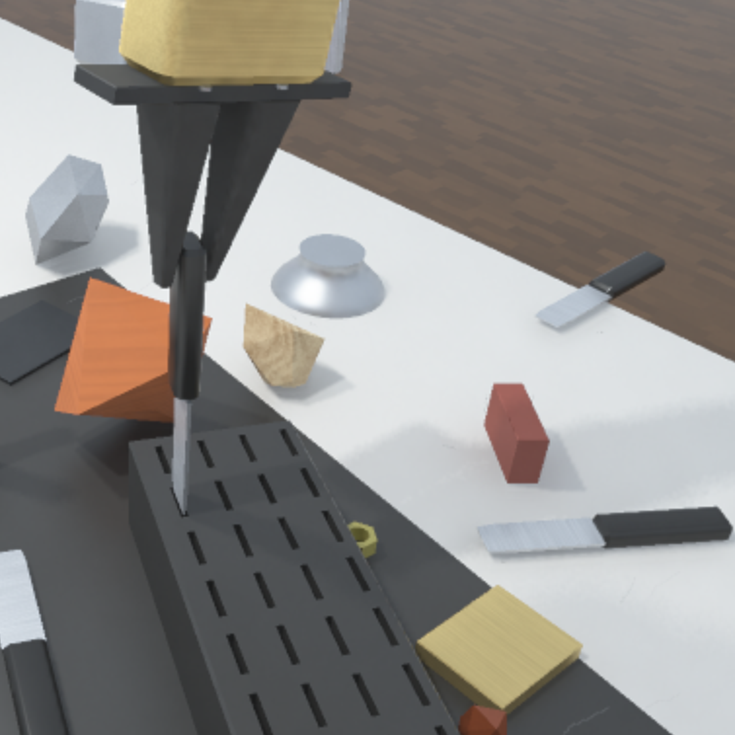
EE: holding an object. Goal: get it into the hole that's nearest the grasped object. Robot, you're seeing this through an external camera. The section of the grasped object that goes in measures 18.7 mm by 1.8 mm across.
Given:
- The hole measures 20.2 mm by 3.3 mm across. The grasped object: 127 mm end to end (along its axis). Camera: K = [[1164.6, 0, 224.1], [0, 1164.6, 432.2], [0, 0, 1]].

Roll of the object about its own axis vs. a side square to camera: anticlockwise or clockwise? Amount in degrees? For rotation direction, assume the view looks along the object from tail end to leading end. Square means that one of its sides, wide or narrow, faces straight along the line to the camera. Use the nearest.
Anticlockwise, 16°
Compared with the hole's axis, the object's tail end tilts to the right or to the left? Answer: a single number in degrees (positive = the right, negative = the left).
0
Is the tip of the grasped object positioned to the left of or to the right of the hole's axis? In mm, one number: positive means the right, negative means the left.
0
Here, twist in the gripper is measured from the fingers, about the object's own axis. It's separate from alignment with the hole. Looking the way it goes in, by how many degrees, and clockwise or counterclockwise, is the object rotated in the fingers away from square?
It's rotated 22° clockwise away from square.
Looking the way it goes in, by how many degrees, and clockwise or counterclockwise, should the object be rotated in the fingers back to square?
It should be rotated 22° counterclockwise back to square.
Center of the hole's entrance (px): (179, 501)
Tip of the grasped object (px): (179, 501)
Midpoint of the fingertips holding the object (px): (184, 282)
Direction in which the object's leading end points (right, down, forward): [-0.05, 0.79, 0.61]
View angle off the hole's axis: 49°
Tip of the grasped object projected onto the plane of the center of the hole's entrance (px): (179, 501)
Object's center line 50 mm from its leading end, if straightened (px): (182, 408)
